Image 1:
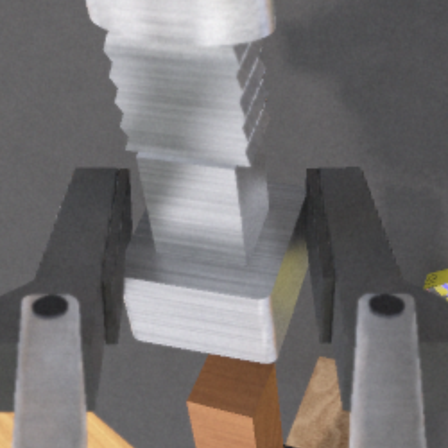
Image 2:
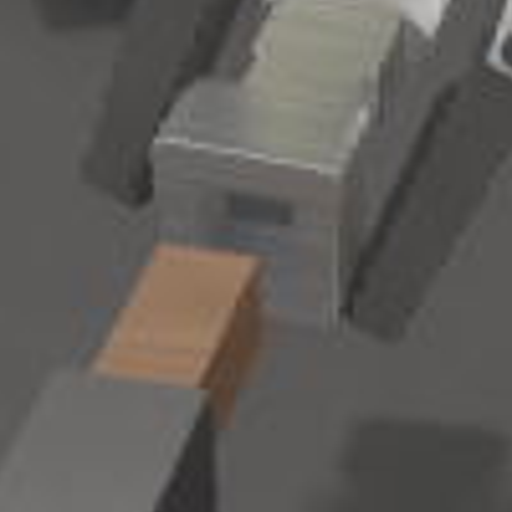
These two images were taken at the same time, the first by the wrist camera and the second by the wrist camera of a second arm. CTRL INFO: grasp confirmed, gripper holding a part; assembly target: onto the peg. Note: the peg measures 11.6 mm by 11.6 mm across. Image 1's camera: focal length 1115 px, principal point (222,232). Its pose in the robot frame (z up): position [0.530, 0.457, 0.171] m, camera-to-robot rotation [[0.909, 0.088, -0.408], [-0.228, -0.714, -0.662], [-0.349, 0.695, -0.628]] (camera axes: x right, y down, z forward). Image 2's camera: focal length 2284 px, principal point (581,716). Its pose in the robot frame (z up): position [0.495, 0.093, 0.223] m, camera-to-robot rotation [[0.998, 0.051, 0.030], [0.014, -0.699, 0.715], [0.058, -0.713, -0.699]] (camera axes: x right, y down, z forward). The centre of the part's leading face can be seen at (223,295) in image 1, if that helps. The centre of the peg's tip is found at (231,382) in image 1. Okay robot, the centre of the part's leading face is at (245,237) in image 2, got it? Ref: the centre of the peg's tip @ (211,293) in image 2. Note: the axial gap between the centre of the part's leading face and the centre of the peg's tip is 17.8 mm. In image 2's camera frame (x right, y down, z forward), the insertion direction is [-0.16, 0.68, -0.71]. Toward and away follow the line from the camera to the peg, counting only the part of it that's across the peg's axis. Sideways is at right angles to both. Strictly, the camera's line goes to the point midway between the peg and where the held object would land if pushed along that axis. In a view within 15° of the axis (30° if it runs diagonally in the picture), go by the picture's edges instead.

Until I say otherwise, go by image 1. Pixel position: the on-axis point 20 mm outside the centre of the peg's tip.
(219,304)

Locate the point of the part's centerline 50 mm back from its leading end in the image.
(183,39)

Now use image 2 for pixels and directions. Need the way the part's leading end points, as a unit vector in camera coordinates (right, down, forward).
[-0.16, 0.69, -0.70]

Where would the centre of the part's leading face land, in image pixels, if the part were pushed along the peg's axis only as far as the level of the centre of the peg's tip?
(205,319)

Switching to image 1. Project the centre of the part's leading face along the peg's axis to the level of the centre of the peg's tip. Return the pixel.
(233,364)

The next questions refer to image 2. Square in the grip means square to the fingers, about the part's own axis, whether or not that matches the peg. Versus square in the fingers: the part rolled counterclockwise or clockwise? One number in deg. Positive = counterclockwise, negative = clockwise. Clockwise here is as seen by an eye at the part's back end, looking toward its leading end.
-17

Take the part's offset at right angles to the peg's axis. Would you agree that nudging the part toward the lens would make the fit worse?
No

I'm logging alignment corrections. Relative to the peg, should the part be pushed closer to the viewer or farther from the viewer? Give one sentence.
It should be pushed closer to the viewer.

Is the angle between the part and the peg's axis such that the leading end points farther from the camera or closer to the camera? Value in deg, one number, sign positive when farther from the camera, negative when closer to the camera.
1

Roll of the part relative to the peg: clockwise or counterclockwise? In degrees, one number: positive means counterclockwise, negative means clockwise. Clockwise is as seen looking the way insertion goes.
4

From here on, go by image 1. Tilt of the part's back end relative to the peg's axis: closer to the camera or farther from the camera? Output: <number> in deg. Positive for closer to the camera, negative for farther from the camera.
1

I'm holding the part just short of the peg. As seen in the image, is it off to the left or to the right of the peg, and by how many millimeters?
To the right, 0.9 mm

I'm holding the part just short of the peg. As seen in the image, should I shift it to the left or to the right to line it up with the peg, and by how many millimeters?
To the left, 0.9 mm
